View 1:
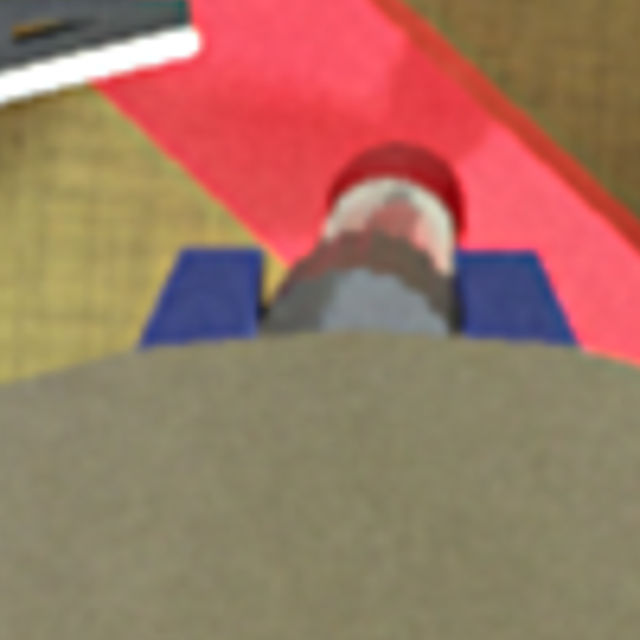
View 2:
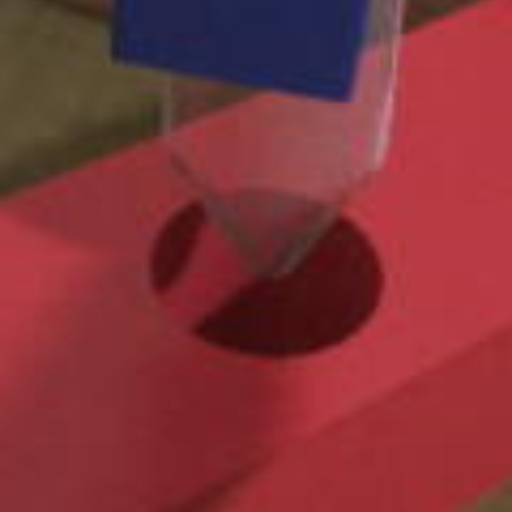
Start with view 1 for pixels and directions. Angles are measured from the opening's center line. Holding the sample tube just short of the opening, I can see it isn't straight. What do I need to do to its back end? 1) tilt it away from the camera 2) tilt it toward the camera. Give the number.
1
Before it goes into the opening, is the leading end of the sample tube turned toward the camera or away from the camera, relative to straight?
away
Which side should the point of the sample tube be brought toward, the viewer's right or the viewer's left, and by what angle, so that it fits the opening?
The viewer's left, 5°
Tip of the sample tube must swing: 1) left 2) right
1
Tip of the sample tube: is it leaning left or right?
Right.
